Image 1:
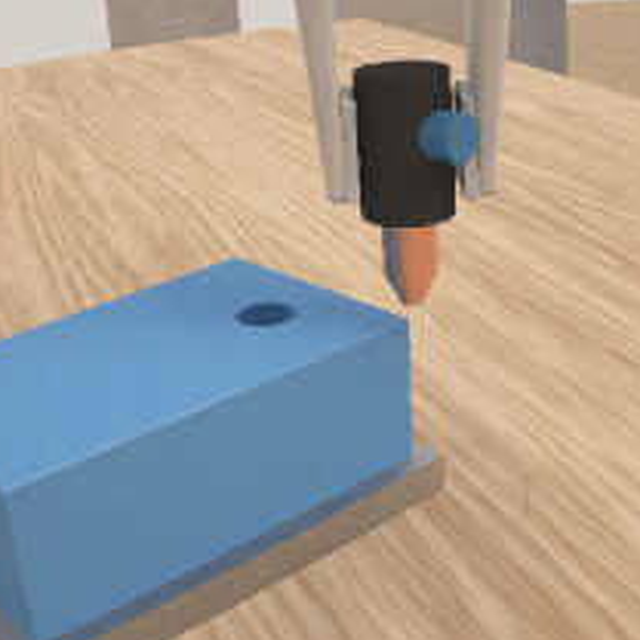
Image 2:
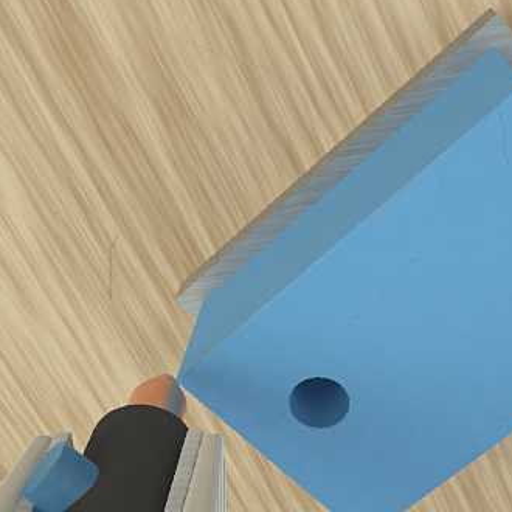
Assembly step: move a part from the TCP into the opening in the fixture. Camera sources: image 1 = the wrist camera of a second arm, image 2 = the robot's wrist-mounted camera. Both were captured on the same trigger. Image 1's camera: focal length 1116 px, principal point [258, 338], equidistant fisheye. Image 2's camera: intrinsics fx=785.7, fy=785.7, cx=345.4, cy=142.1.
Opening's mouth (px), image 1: [266, 313]
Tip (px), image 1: [412, 302]
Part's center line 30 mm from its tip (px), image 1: [403, 117]
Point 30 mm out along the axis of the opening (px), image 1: [251, 138]
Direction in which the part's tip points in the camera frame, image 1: [0.09, 0.91, 0.40]
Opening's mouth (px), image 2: [319, 403]
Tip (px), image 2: [165, 382]
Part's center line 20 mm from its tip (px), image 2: [134, 474]
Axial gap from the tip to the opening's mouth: 4 mm
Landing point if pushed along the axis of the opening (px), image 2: [170, 368]
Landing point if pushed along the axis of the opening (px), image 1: [413, 323]
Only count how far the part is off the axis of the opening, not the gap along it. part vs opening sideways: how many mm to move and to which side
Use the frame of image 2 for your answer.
25 mm, right
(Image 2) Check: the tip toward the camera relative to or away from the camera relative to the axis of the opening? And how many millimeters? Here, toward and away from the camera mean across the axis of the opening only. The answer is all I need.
Toward, 2 mm
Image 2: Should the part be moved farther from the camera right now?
Yes
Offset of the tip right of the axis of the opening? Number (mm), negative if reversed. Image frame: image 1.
24
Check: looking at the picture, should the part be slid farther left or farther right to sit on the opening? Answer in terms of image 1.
Farther left
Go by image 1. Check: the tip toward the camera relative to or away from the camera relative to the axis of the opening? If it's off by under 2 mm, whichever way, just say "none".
Toward
